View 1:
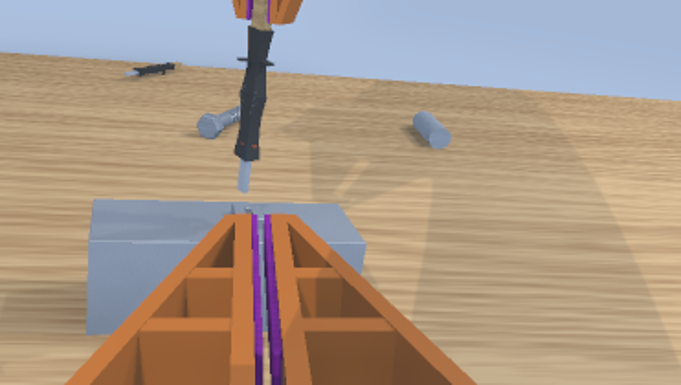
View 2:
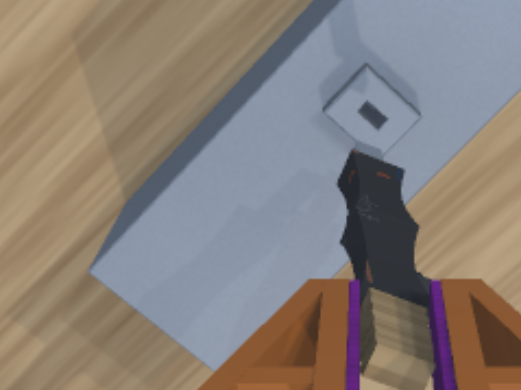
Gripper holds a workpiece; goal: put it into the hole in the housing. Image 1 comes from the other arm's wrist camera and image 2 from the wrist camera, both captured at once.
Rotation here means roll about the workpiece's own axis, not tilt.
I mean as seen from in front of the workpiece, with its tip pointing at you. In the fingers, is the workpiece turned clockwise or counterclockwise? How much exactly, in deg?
23° counterclockwise
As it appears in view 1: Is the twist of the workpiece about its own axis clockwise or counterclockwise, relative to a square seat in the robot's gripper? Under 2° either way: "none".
clockwise
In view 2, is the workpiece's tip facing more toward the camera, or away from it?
away
